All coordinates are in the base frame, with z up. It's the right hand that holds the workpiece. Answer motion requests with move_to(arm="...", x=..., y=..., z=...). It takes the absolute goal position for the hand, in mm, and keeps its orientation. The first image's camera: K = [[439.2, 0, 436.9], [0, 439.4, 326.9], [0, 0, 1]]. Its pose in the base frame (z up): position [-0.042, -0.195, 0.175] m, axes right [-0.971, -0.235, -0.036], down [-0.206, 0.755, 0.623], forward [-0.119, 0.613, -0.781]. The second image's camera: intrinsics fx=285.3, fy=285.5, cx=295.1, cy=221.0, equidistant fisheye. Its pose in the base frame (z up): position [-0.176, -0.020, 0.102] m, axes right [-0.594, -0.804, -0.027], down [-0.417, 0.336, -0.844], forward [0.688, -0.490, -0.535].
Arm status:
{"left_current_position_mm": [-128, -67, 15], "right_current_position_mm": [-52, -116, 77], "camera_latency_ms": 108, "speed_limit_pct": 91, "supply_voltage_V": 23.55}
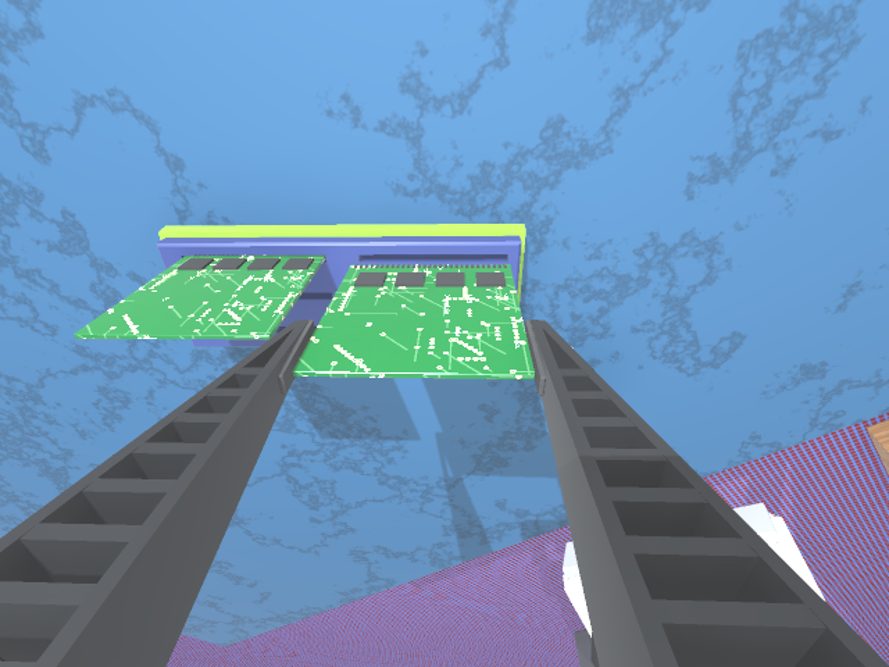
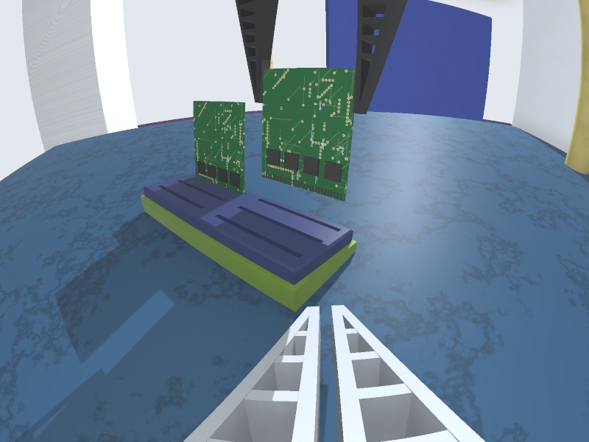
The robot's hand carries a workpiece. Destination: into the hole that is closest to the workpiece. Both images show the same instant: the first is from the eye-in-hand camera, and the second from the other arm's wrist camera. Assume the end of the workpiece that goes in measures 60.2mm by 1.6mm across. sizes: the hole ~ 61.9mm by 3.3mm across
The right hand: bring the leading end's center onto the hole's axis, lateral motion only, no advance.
move_to(arm="right", x=-53, y=-113, z=77)
